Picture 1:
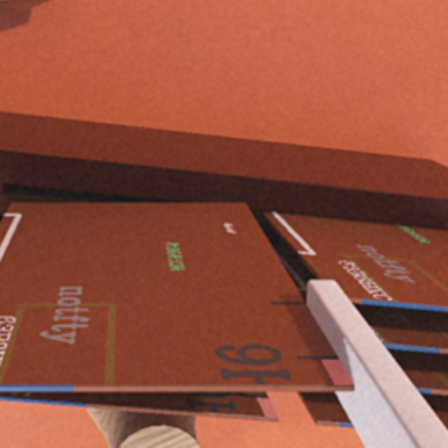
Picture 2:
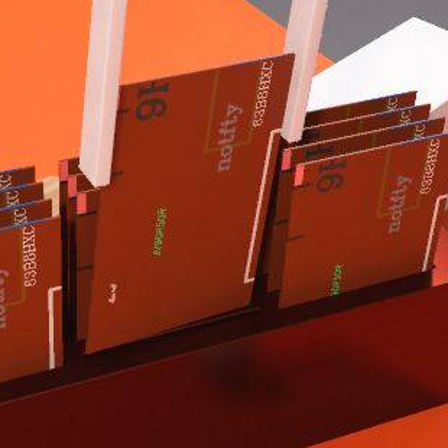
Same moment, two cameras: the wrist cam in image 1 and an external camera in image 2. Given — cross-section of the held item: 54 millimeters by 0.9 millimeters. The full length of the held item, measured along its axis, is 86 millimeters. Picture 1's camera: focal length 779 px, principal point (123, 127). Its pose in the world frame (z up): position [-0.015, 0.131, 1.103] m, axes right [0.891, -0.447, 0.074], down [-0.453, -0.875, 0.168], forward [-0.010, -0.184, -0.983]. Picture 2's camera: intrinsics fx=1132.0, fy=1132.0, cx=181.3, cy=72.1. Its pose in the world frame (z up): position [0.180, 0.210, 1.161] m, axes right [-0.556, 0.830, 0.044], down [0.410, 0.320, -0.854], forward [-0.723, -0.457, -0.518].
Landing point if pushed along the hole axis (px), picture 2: (170, 333)
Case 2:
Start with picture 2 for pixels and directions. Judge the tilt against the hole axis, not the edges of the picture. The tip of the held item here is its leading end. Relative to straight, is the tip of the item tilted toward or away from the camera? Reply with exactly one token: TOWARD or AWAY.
TOWARD
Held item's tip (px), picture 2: (170, 327)
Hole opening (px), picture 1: (122, 201)
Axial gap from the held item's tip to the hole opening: 2.1 mm
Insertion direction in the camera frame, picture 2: [-0.04, 0.85, 0.52]
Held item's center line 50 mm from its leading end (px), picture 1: (130, 282)
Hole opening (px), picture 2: (174, 332)
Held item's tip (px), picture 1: (128, 204)
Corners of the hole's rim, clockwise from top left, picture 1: (4, 184), (237, 208), (236, 217), (3, 193)
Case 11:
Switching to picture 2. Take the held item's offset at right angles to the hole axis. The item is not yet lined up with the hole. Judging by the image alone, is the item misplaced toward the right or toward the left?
Toward the left
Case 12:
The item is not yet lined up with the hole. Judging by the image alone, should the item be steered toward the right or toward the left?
Toward the right
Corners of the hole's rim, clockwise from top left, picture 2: (83, 353), (258, 308), (261, 312), (85, 358)
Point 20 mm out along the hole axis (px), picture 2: (177, 280)
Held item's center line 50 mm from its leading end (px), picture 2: (190, 186)
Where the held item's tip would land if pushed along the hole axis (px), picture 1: (127, 202)
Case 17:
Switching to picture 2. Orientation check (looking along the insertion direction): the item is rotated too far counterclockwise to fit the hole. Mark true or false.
True
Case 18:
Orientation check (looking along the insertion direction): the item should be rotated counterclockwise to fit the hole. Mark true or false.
False
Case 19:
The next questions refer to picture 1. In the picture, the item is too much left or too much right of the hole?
Too much right
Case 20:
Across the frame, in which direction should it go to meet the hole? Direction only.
left
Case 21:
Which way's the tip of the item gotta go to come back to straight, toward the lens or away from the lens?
Toward
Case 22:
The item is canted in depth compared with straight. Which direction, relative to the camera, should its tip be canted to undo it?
Toward the camera
